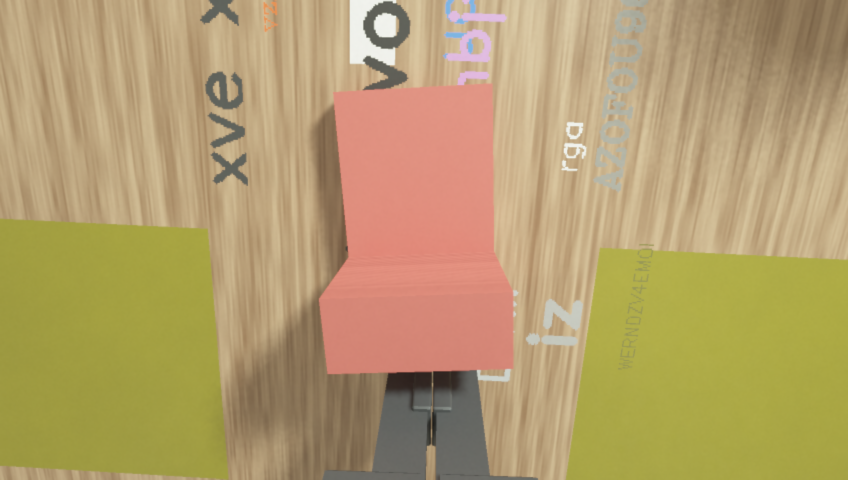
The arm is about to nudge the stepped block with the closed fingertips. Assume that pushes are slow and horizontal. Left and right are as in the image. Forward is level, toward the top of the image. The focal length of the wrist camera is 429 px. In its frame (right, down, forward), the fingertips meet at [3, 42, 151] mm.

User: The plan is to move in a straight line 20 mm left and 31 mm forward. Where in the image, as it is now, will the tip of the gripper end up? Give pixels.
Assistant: [374, 276]

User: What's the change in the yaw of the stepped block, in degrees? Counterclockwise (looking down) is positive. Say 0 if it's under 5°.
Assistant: -16
